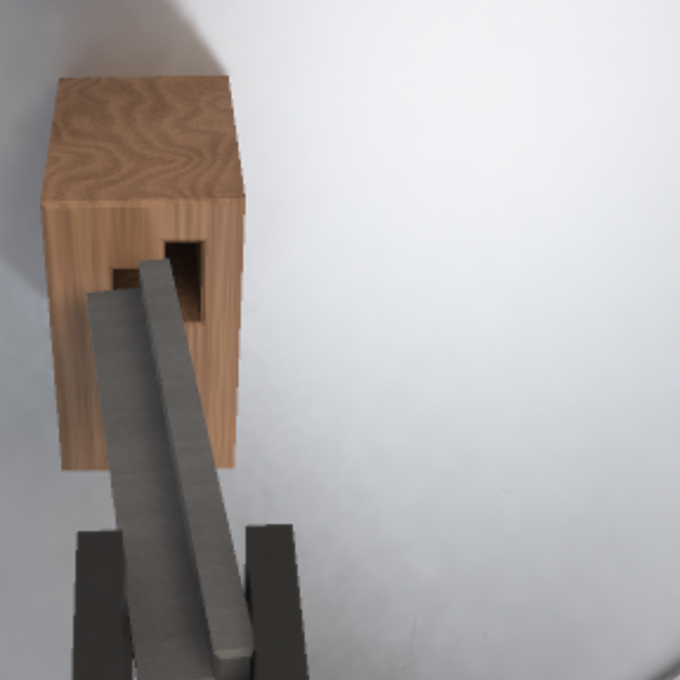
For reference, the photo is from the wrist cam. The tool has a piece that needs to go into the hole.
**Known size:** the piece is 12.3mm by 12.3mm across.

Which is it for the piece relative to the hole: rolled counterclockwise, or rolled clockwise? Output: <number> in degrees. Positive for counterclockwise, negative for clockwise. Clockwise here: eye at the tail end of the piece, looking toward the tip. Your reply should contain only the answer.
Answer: 2

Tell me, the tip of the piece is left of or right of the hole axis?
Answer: Left

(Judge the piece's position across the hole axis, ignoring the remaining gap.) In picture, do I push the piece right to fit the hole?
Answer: Yes

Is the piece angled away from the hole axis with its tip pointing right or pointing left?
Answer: Left

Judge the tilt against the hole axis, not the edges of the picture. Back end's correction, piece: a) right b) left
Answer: b

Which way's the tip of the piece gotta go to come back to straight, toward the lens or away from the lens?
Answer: Away

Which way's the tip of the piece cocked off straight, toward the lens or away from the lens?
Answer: Toward

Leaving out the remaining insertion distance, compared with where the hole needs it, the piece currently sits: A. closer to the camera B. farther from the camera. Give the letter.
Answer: A

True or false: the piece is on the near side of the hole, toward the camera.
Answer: True

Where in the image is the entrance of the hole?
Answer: x=156, y=285

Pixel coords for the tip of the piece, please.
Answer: x=128, y=296

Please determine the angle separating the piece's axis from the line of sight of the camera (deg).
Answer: 34

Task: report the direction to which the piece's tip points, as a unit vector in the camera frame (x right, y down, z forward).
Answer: [-0.11, -0.73, 0.68]

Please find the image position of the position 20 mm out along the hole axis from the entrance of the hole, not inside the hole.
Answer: x=157, y=355

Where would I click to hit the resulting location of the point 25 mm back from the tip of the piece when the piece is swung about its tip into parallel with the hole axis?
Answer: x=126, y=390

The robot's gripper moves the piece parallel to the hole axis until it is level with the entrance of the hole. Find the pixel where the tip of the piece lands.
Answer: x=129, y=277
